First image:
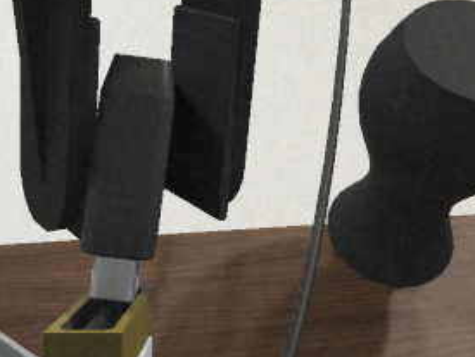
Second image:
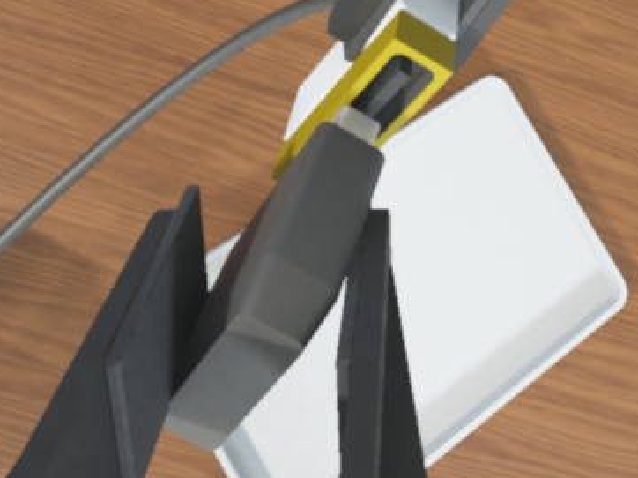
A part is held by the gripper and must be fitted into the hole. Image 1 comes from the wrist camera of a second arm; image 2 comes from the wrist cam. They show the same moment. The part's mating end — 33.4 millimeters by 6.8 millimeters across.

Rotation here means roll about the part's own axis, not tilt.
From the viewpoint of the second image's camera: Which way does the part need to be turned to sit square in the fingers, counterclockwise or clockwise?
counterclockwise
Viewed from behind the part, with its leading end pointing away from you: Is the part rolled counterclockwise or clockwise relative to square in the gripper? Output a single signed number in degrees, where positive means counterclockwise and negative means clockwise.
-30
